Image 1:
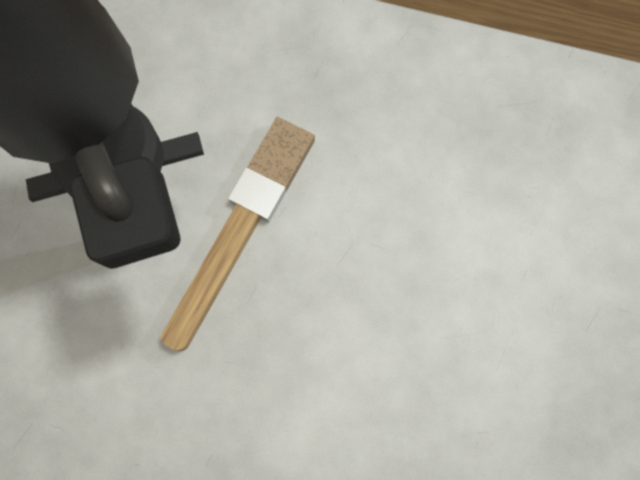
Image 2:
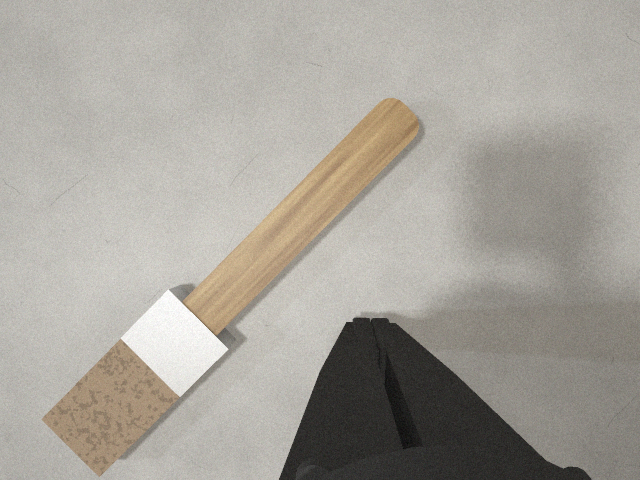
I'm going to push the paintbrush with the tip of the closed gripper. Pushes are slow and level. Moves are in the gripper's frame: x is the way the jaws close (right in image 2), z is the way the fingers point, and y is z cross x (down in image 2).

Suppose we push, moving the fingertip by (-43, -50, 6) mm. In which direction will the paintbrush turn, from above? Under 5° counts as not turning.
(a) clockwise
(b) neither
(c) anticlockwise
c
